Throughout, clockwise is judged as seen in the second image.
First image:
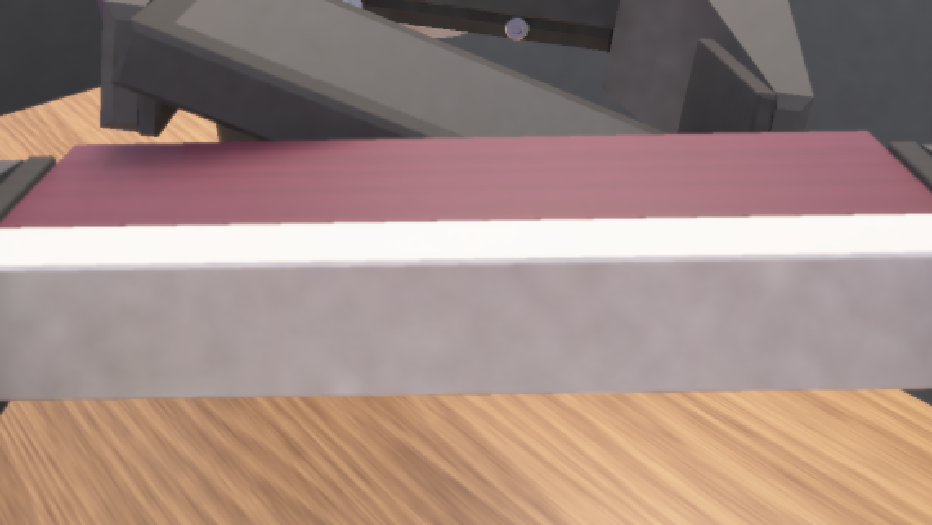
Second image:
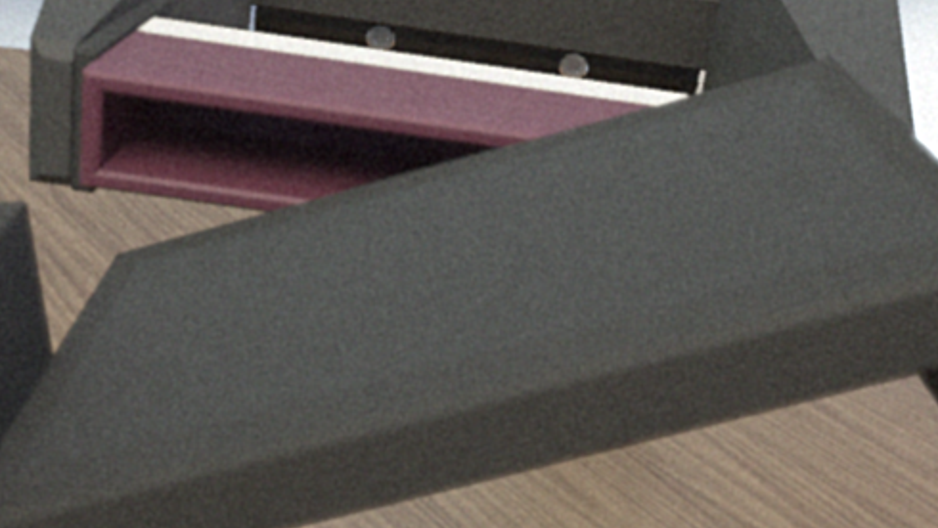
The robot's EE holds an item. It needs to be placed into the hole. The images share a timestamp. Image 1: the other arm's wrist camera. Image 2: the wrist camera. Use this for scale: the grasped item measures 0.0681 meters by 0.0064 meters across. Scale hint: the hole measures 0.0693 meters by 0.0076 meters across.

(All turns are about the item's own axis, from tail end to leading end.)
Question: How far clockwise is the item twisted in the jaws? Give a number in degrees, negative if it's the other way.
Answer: -14.5

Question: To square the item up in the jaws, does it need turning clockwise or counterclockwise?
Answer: Clockwise
